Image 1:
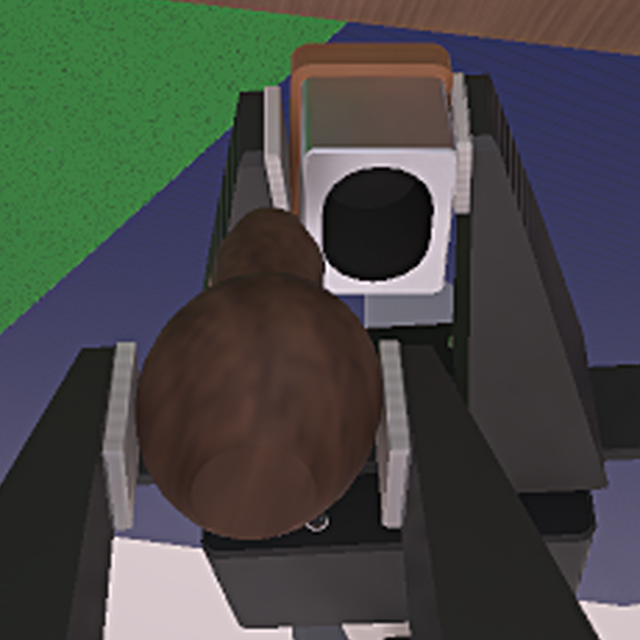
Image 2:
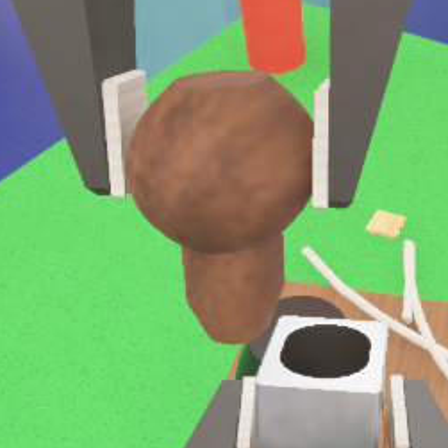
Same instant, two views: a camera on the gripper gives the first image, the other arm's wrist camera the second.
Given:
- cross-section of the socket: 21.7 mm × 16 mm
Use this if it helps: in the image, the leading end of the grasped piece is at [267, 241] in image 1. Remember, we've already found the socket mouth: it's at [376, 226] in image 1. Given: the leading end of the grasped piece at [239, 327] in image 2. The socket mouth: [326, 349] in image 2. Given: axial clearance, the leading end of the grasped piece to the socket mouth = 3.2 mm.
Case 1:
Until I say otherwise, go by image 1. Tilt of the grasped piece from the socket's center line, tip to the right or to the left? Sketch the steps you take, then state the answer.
Tip at [267, 241]
30 mm back along its center line: [258, 404]
If it were straight, that would be at [267, 401]
The difference has a component of 9.8 px to the left
At about 8.09 px/mm, that's 9.8 / 8.09 = 1.2 mm
Its tail end leans asin(1.2 / 30) = 2° that way, so its tip points to the right
Answer: Right

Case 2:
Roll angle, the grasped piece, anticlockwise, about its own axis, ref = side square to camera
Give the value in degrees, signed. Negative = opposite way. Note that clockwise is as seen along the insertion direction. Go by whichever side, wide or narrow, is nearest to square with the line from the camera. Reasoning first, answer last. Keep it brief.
Across its tip, its midline runs from [234, 235] to [300, 247]
Square to the camera, that would run from [234, 239] to [301, 243]
So it's rolled about 9° clockwise
Answer: -9

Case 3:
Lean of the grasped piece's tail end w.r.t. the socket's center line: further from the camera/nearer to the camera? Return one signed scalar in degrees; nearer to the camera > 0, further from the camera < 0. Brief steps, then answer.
If it were straight, the grasped piece would be seen about 41° from end-on
It's seen about 42° from end-on
Its tail end leans 42 - 41 = 1° further from the camera, so its tip points nearer to the camera
Answer: -1

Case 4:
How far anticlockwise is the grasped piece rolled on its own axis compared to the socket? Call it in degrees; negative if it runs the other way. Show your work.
Across its tip, its midline runs from [234, 235] to [300, 247]
Matched to the socket, that would run from [234, 241] to [301, 242]
So it's rolled about 12° clockwise
Answer: -12

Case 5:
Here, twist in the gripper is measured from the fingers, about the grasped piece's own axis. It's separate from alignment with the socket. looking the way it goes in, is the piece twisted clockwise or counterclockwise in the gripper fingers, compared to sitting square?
clockwise
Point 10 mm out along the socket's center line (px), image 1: [381, 273]
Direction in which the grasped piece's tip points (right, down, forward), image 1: [0.02, -0.66, 0.75]
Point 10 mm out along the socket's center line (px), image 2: [327, 298]
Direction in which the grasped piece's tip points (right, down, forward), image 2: [0.01, 0.91, 0.42]
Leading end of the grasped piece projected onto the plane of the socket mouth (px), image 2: [239, 343]
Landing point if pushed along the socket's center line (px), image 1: [267, 227]

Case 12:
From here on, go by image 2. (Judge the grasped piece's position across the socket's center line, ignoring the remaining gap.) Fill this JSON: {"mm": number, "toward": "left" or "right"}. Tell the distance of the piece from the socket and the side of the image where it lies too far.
{"mm": 15.6, "toward": "left"}

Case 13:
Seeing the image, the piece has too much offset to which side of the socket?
The left
